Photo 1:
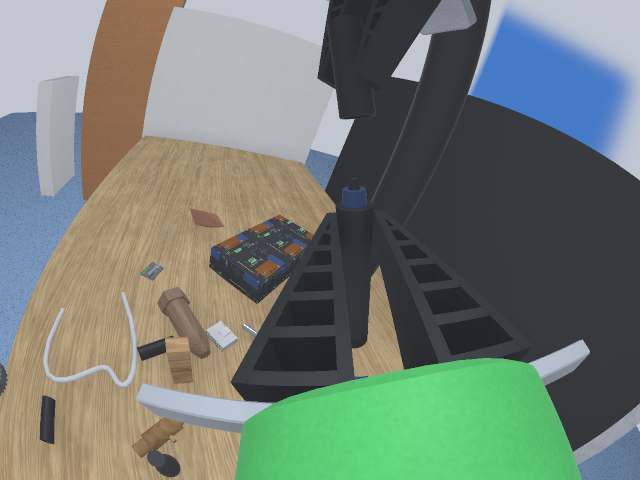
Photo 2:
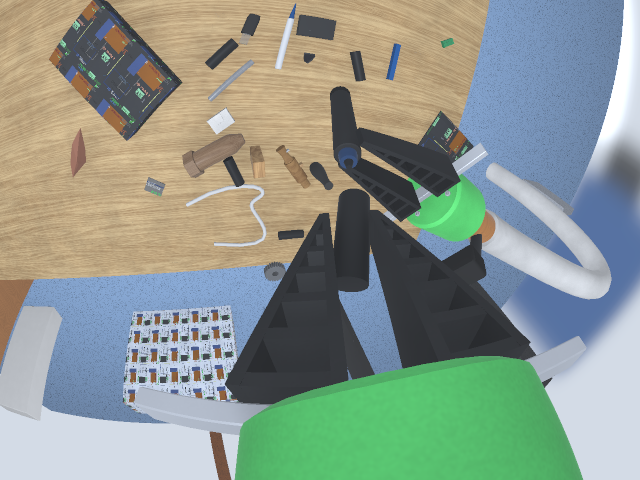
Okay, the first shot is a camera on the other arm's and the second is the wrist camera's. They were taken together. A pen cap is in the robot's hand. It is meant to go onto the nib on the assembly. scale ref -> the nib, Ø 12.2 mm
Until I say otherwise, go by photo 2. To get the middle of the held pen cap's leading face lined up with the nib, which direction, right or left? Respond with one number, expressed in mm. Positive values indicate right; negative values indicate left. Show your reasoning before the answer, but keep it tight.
Leading end at [354, 199], nib at [349, 167]
Gap along the axis ≈ 28.4 mm
Pushed straight on, it lands at [350, 164]
Its miss has a component of 1.5 px right
Scale that way ≈ 1.67 px/mm
Offset = 1.5 / 1.67 = 0.9 mm
=> -0.9
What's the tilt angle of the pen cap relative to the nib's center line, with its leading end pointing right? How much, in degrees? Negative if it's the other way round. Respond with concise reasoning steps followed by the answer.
Leading end at [354, 199]
30 mm back along its center line: [351, 248]
If it were straight, that would be at [359, 248]
The difference has a component of 7.8 px left
At about 2.21 px/mm, that's 7.8 / 2.21 = 3.5 mm
Its back end leans asin(3.5 / 30) = 7° that way, so its leading end points right
=> 7
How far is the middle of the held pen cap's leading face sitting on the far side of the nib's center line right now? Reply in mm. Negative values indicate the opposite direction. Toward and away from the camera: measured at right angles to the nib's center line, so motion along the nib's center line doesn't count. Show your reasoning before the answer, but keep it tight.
Photo 2: leading end at [354, 199], nib at [349, 167]
Photo 1: leading end at [357, 116], nib at [354, 178]
Let g be the gap along the axis, d the offset away from photo 2's camera, and s the offset to the right in photo 2
s ≈ 0.9 mm
In photo 2 it looks 16.7 mm out along the axis: 0.66 g + 0.75 d = 16.7
In photo 1 it looks 28.1 mm out along the axis: 0.98 g - 0.17 d - 0.14 s = 28.1
Solving: g = 28.3 mm, d = -2.7 mm
=> -2.7
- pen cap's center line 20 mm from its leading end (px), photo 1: [352, 75]
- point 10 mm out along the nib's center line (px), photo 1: [353, 157]
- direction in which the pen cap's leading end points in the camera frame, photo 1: [0.12, 0.93, 0.34]
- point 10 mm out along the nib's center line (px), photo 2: [350, 178]
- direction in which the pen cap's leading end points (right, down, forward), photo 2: [0.10, -0.83, 0.55]
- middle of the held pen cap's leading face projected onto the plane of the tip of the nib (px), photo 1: [359, 177]
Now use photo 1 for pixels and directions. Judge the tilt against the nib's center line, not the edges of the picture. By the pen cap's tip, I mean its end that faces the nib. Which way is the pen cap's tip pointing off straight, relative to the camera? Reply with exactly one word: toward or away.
toward
